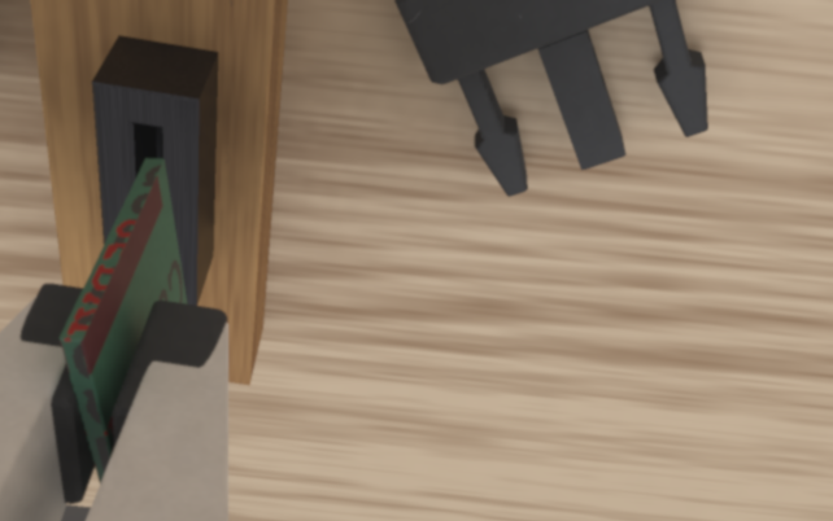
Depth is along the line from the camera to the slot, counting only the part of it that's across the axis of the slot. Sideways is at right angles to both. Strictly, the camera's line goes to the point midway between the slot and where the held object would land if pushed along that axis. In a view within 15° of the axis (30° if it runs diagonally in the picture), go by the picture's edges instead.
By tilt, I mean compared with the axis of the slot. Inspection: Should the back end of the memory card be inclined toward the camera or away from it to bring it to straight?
The back end should be inclined 2° away from the camera.
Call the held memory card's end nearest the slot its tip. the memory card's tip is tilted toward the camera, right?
no
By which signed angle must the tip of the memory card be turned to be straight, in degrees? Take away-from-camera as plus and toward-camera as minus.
-2°
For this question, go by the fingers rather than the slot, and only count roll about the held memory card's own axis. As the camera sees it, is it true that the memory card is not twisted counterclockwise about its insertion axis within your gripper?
No
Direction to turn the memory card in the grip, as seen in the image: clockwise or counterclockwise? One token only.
clockwise
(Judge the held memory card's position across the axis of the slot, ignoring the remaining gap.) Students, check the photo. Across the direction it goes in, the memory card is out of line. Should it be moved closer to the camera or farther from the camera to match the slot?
Farther
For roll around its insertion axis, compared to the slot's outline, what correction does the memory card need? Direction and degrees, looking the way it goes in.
Clockwise 8°
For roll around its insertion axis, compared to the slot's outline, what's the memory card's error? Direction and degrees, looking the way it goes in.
Counterclockwise 8°
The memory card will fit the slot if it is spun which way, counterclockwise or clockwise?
clockwise
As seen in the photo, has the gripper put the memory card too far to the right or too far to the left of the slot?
It has put it too far to the right.
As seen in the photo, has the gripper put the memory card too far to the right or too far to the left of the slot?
It has put it too far to the right.
